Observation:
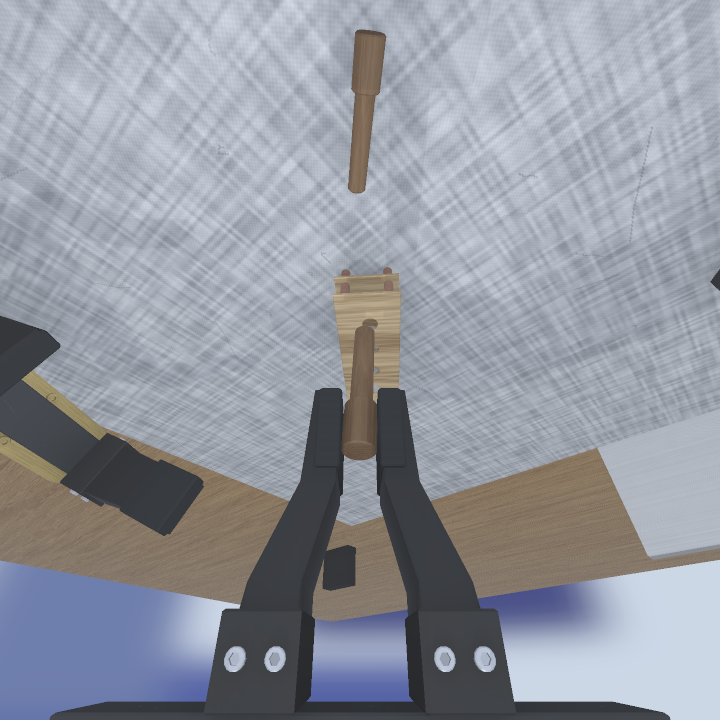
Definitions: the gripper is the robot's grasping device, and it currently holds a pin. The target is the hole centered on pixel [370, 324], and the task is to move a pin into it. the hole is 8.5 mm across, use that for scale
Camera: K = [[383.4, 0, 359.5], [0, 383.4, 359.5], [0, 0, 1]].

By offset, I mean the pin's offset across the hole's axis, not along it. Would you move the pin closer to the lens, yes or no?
No
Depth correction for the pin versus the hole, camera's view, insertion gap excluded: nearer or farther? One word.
farther
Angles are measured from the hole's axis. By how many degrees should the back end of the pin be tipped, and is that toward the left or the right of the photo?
2°, toward the right.
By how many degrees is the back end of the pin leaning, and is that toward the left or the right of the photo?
2°, toward the left.
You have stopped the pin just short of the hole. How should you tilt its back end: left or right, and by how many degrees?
Right, 2°
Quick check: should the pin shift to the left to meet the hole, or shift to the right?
It should shift to the right.
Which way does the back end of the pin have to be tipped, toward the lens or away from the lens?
Away from the lens
